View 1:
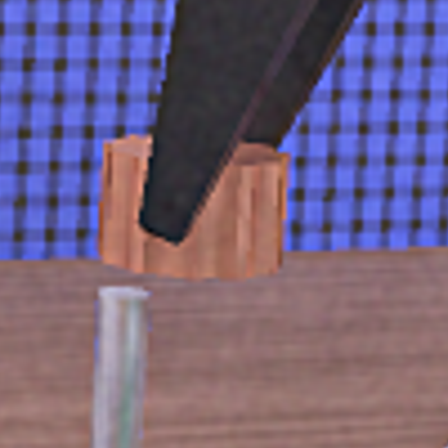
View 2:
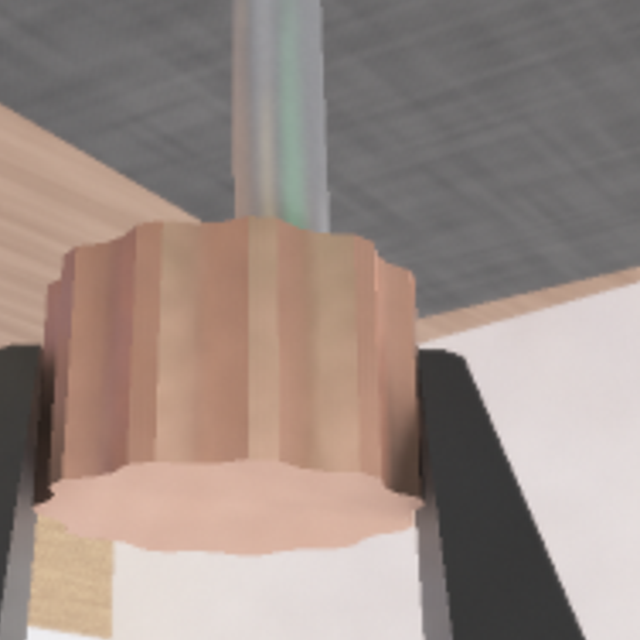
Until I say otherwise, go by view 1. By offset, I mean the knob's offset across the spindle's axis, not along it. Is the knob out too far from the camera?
Yes

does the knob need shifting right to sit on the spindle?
no

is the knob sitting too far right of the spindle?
yes
